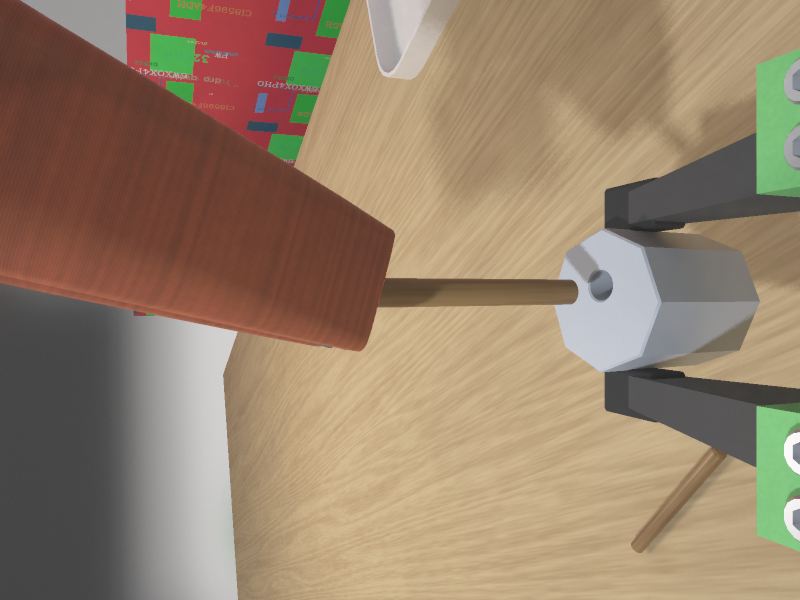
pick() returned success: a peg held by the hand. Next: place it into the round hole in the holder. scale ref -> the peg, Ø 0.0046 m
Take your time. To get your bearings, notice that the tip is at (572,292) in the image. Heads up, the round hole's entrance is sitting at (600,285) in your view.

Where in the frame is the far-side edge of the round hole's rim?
(588,285)

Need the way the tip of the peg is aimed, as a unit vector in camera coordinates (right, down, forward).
[0.88, -0.01, 0.48]

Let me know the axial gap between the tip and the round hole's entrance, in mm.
8.7 mm

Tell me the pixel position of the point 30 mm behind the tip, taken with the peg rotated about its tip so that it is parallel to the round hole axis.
(430,291)

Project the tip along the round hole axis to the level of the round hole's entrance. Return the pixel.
(607,292)

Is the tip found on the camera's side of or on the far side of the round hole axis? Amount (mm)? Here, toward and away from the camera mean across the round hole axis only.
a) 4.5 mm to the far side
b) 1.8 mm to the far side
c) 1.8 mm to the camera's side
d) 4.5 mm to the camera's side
c

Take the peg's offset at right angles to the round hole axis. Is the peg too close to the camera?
Yes.

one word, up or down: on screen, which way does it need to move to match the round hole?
up

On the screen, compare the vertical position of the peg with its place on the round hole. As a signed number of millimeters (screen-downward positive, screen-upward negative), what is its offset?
+1.3 mm
